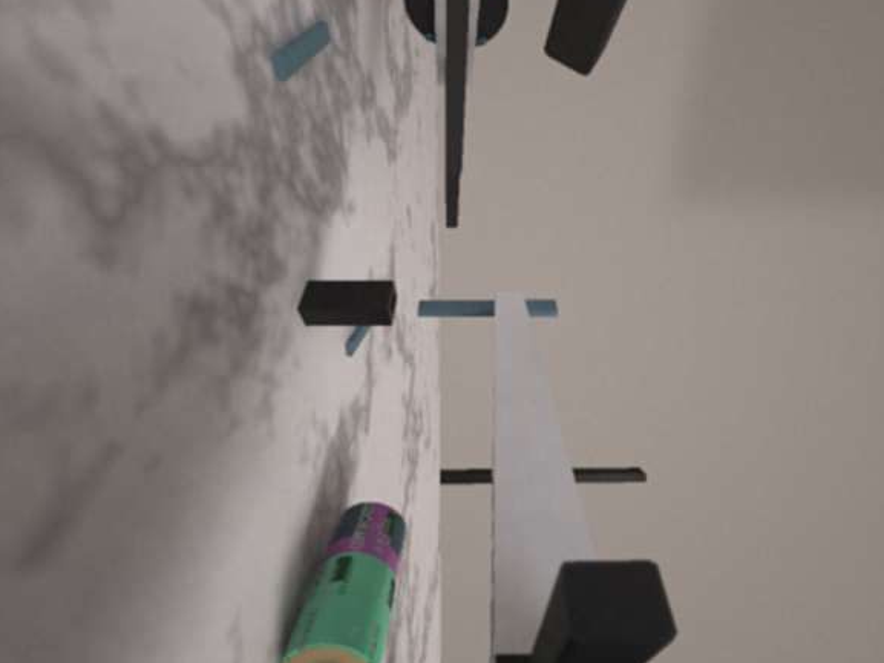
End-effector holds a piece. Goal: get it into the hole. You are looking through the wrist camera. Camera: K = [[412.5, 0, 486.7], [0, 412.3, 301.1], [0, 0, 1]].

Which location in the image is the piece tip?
(418, 308)
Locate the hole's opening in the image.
(393, 302)
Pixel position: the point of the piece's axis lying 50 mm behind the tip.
(542, 308)
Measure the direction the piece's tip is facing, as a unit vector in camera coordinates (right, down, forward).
[-1.00, 0.00, -0.02]
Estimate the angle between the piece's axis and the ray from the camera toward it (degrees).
82°
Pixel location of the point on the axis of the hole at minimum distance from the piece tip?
(417, 302)
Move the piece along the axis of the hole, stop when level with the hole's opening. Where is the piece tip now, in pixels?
(394, 308)
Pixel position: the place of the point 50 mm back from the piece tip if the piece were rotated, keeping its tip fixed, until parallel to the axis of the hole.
(542, 308)
